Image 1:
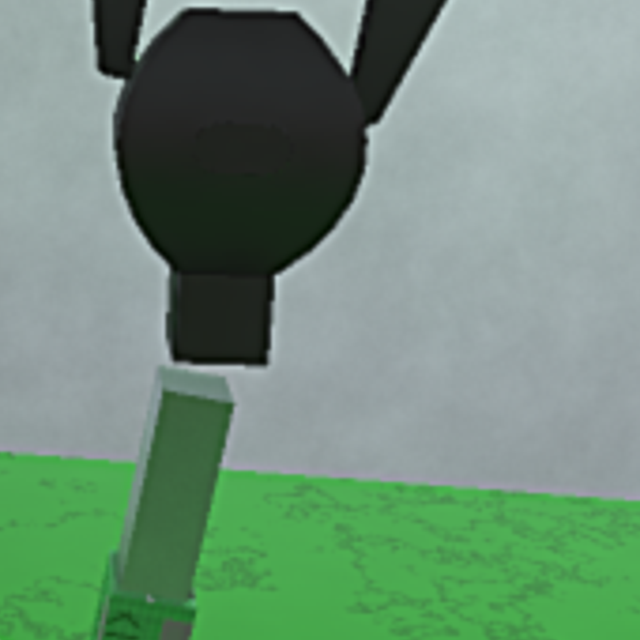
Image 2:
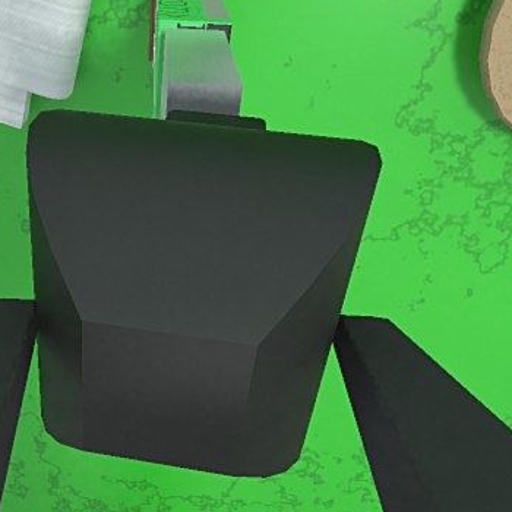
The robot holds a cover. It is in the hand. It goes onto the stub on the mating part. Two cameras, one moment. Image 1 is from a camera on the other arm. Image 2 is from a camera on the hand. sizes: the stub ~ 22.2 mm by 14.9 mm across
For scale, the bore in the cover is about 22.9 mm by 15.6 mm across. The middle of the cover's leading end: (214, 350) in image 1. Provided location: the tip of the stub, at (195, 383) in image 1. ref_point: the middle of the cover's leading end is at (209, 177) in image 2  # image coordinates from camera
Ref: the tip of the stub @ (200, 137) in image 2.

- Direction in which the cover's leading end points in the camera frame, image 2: [0.18, -0.57, 0.80]
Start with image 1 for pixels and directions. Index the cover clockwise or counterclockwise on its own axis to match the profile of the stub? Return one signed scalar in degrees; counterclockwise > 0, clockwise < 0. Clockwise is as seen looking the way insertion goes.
0.0
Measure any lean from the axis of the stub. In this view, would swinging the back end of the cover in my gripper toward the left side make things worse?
Yes
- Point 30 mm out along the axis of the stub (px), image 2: (209, 203)
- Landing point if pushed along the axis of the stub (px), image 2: (206, 159)
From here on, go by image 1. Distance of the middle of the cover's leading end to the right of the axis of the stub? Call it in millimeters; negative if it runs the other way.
3
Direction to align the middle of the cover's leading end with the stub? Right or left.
Left
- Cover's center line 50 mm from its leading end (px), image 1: (231, 99)
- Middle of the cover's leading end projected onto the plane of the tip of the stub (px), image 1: (205, 390)
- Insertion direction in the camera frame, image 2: [0.03, -0.59, 0.81]
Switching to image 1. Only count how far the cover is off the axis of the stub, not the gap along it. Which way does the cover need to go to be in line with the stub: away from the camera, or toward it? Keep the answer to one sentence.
It needs to go away from the camera.
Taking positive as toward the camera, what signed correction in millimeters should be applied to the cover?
-5 mm
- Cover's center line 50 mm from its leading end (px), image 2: (178, 322)
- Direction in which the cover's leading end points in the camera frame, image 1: [-0.03, 0.96, 0.28]
